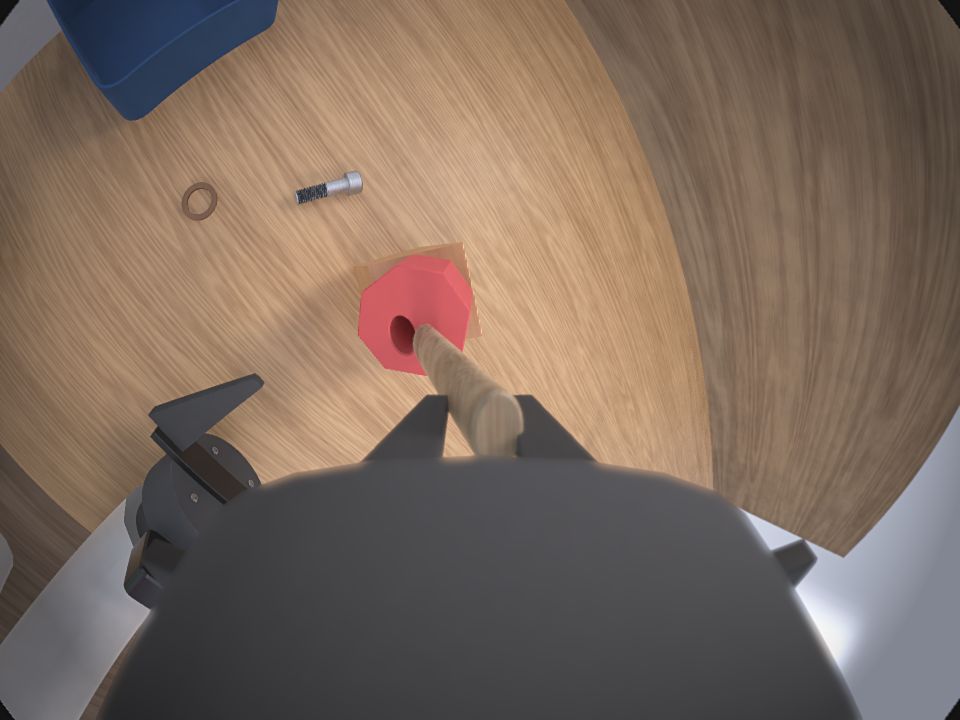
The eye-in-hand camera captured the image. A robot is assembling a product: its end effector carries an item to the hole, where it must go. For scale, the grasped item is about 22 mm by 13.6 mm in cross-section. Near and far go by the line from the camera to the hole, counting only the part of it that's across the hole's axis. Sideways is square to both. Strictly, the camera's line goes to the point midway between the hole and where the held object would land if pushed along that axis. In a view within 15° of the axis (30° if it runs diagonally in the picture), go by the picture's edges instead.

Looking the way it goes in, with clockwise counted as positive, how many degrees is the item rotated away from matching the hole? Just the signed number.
+12
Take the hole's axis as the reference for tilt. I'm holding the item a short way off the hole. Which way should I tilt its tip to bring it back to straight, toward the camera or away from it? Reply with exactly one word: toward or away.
toward
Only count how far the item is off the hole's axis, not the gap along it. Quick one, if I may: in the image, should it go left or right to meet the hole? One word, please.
left
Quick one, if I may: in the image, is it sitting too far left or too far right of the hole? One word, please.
right
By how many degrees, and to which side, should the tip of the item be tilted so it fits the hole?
11° to the right
